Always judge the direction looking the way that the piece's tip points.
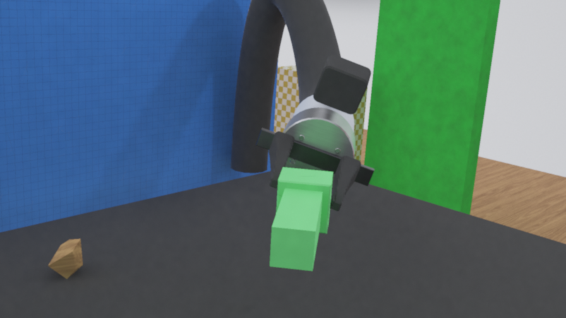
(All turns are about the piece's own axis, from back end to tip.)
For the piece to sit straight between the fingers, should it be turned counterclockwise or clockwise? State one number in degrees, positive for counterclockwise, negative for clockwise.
16
